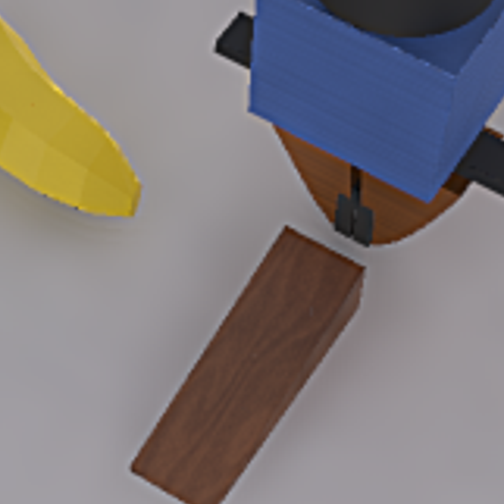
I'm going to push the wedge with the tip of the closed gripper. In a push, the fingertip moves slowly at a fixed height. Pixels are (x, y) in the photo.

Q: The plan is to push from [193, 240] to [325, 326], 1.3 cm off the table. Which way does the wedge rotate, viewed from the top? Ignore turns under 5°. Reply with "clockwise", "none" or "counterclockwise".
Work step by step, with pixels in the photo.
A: In the photo, it goes mostly right.
The center of mass is at [267, 347]. Projected to the push's height, it's at [268, 338].
The push's line passes above the center of mass.
Pushing right, above the center of mass, turns it clockwise.
Answer: clockwise
